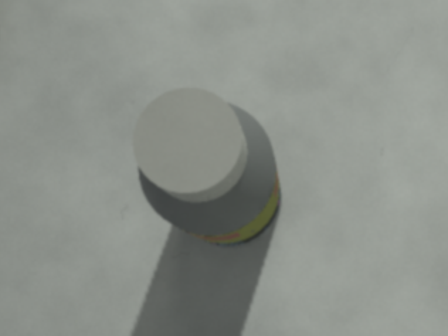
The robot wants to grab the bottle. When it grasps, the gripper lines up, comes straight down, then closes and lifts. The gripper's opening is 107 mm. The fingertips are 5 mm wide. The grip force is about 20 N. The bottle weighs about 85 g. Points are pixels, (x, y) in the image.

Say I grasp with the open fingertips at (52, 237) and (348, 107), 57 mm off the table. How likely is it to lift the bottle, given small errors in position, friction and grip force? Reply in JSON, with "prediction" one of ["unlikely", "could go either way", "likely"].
{"prediction": "likely"}
